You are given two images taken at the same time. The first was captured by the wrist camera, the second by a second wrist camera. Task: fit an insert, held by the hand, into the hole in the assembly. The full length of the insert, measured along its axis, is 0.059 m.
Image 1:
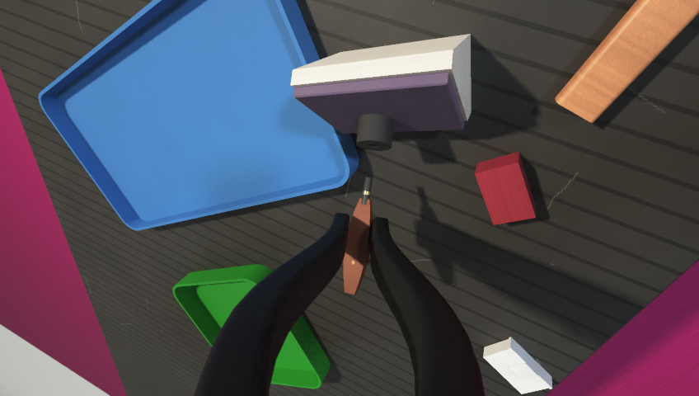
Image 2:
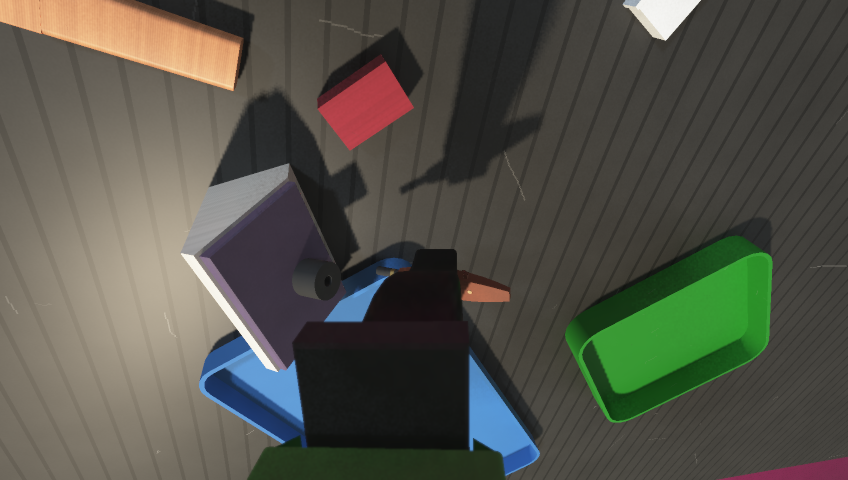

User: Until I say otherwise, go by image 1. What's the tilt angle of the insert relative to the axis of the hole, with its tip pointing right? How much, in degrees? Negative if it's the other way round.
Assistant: 3
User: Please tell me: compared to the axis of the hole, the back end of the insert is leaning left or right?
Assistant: left
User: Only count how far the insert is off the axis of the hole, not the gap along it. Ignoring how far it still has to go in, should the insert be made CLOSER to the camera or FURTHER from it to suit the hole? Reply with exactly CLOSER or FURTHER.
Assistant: CLOSER
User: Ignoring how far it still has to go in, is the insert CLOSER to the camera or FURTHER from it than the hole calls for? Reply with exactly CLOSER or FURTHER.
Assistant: FURTHER
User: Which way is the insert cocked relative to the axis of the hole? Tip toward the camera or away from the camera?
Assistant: toward
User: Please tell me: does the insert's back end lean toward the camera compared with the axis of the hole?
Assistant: no
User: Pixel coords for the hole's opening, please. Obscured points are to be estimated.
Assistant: (373, 145)
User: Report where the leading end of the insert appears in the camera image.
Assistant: (369, 177)
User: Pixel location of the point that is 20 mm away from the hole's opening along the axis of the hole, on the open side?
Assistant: (369, 189)
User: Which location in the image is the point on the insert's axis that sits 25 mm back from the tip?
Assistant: (361, 226)
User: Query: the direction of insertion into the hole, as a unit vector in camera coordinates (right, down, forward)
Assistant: [0.11, -0.99, 0.12]
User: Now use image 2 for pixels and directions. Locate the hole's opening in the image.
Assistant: (328, 281)
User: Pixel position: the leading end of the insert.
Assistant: (377, 270)
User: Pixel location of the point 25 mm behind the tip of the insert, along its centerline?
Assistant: (430, 279)
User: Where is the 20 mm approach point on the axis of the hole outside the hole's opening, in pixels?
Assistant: (368, 288)
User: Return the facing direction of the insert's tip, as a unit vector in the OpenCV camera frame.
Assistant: [-0.92, -0.14, 0.36]
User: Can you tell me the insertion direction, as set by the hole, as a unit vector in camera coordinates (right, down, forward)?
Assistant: [-0.89, -0.11, 0.45]
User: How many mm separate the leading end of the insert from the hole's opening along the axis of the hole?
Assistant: 11.1 mm
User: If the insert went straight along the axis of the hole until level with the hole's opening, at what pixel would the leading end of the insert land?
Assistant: (357, 266)
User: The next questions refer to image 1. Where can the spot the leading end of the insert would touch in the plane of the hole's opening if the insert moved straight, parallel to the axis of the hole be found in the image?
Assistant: (371, 156)
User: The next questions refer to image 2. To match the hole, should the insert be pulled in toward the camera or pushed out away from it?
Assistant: Pulled in
